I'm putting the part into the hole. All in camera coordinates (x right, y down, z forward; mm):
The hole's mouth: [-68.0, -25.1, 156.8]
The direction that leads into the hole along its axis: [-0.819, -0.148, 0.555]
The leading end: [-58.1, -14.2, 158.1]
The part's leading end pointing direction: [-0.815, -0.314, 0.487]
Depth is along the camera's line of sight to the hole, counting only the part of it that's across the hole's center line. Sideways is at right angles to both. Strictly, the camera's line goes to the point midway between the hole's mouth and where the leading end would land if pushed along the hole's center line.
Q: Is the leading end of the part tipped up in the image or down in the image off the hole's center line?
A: up
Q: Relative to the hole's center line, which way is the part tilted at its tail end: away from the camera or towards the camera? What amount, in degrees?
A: away, 3°
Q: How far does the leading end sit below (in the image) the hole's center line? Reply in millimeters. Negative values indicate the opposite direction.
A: 9.6
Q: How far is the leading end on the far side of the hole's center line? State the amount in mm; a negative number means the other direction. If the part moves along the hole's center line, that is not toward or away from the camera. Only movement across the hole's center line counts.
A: 6.7
